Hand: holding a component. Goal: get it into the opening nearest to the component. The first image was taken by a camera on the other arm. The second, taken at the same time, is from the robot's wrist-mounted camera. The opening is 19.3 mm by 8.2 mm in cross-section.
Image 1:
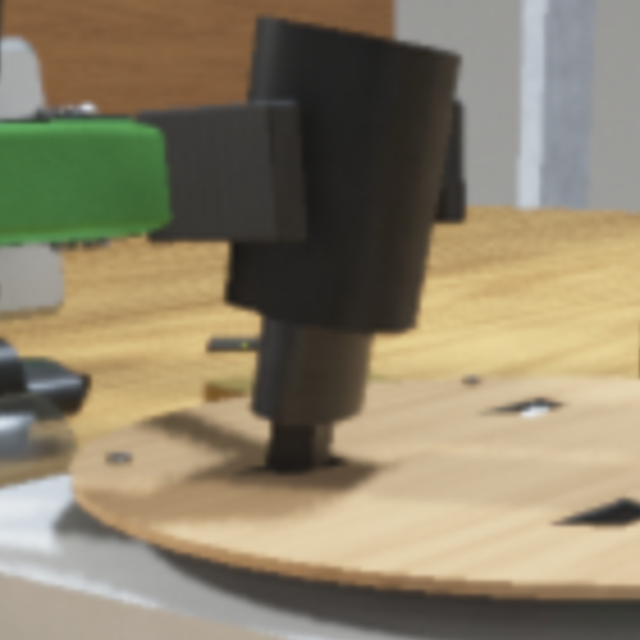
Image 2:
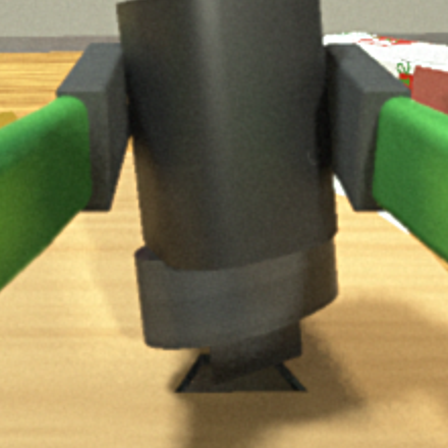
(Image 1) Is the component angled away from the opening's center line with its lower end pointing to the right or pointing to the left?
left

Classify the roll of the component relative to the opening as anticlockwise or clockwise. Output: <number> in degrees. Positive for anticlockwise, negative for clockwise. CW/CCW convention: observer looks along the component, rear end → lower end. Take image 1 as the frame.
22

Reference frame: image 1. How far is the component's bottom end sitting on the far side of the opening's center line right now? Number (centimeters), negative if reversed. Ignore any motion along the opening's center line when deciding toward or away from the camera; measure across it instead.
-0.2

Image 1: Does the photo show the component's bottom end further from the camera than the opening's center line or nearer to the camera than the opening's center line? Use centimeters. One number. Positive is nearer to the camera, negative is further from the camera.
0.2
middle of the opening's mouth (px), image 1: (302, 464)
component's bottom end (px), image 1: (300, 462)
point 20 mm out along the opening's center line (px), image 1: (299, 333)
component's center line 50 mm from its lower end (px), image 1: (349, 120)
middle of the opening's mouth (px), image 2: (239, 371)
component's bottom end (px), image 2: (251, 361)
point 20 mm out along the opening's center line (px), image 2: (241, 262)
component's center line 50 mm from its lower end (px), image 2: (221, 64)
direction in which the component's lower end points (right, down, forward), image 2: [0.10, 0.99, 0.11]
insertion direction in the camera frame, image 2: [-0.01, 0.97, 0.24]
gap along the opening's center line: 0.1 cm
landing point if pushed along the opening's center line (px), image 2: (250, 366)
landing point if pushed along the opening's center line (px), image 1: (300, 468)

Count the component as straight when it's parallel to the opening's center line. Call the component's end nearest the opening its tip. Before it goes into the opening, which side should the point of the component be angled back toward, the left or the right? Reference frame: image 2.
It should be angled back toward the left.

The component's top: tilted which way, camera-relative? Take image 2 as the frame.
Away from the camera.

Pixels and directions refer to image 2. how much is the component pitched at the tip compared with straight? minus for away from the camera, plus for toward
+7°
